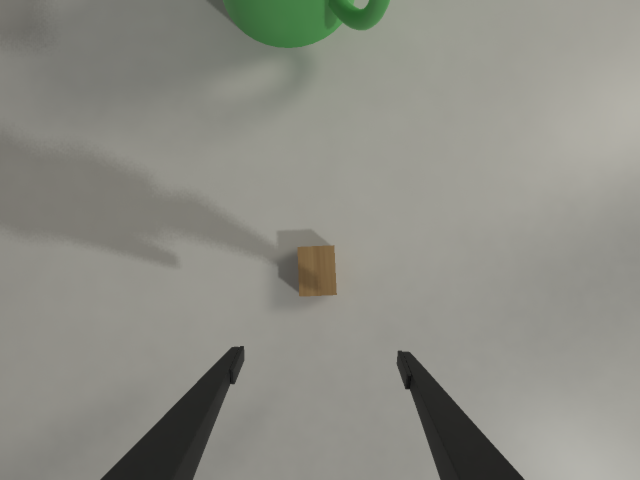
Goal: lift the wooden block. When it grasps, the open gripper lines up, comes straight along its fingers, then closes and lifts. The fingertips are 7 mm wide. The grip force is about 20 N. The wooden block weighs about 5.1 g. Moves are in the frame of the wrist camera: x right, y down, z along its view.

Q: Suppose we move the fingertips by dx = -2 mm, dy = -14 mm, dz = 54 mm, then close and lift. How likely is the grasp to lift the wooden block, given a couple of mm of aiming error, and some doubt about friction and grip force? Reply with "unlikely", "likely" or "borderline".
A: borderline

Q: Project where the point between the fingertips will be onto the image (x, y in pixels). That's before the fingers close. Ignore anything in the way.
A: (317, 298)
